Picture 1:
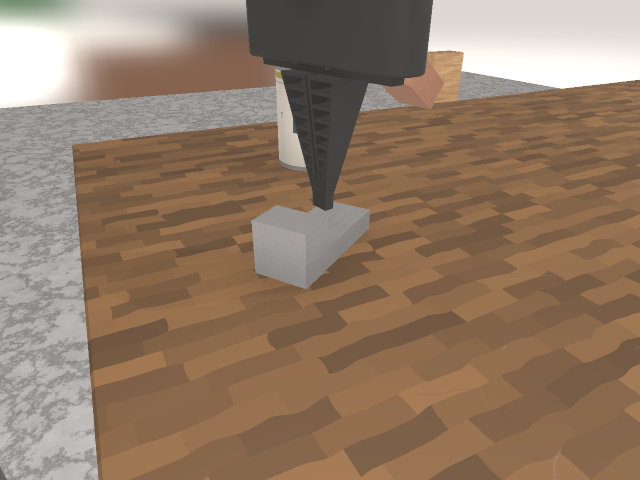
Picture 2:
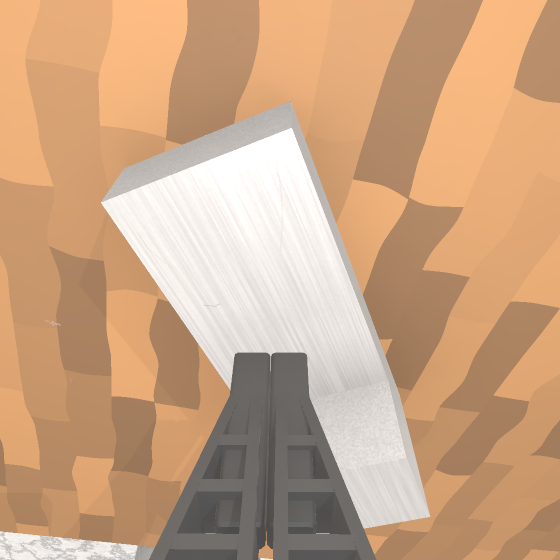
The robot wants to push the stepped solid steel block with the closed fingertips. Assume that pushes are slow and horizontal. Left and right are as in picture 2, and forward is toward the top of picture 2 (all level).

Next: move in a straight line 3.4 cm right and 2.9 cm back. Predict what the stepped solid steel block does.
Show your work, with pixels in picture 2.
The push goes from [271, 364] to [406, 443].
In picture 2, it goes mostly right.
The center of mass is at [300, 361]. Projected to the push's height, it's at [302, 415].
The push's line passes above the center of mass.
Pushing right, above the center of mass, turns it clockwise.
Answer: It slides, and turns clockwise by about 10° (seen from above).
